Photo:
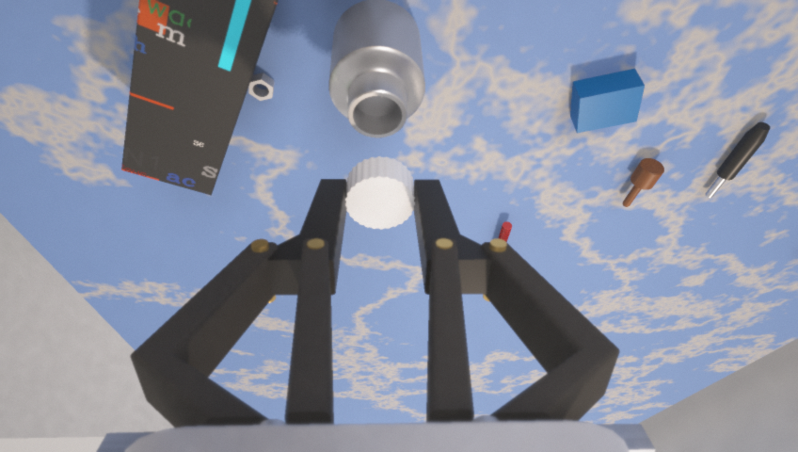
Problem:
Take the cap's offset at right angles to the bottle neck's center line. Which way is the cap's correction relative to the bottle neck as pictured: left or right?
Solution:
Left

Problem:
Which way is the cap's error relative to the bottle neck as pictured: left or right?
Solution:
Right

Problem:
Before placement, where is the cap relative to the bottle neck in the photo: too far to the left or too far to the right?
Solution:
It's too far to the right.

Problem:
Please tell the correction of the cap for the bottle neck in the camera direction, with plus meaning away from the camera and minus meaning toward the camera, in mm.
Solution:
-28 mm

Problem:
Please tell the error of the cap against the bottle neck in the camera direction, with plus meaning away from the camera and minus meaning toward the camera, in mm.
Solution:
+28 mm

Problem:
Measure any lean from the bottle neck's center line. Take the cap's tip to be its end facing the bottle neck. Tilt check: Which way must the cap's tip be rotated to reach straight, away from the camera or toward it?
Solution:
The tip must be rotated 9° toward the camera.
